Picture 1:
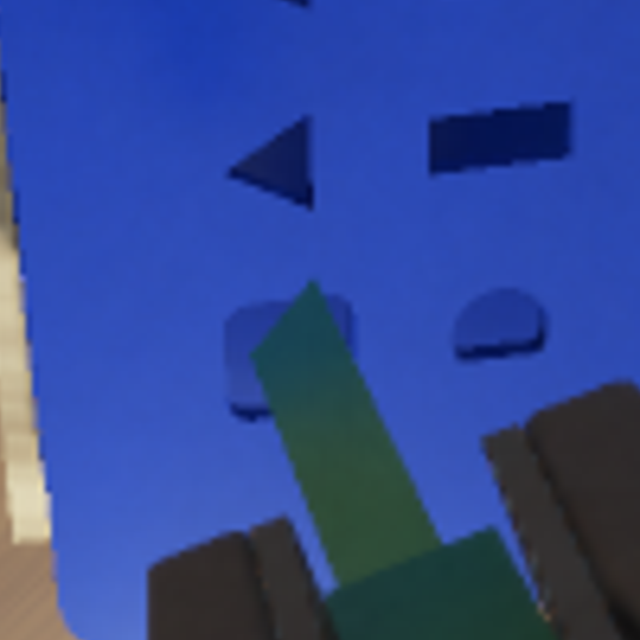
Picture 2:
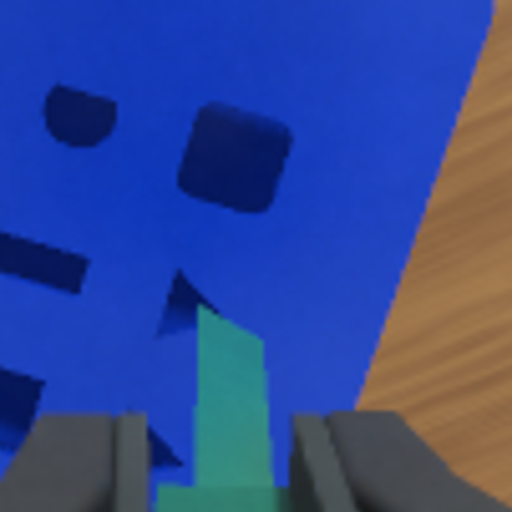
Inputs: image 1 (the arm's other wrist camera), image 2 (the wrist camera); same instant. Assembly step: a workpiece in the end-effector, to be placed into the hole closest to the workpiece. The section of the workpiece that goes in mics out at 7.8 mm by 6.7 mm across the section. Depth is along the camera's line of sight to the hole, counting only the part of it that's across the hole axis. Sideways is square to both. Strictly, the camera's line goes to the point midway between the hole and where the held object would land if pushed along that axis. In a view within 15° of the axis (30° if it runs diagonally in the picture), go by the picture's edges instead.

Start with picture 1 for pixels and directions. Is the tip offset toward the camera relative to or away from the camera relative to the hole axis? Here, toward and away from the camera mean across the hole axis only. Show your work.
Tip at [303, 330], hole at [281, 166]
Gap along the axis ≈ 26.3 mm
Pushed straight in, it lands at [258, 199]
Its miss has a component of 22.4 px away from the camera
Scale that way ≈ 10.82 px/mm
Offset = 22.4 / 10.82 = 2.1 mm
Final answer: away
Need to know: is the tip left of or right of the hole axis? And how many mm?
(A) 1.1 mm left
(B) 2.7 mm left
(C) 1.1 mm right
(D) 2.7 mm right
B
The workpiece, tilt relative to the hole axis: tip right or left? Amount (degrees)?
left, 2 deg
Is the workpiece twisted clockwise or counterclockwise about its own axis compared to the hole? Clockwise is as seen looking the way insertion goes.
counterclockwise
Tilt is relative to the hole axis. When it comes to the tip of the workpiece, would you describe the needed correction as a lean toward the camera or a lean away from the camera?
Toward
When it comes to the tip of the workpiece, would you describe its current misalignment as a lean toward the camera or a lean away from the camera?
Away
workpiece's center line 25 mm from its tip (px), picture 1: [355, 448]
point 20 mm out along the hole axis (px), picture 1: [316, 261]
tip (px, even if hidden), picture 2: [219, 338]
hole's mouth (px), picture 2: [186, 309]
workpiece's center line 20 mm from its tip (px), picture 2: [220, 402]
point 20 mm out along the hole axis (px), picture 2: [191, 344]
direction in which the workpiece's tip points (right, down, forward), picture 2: [0.08, -0.39, 0.91]
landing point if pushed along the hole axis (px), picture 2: [210, 292]
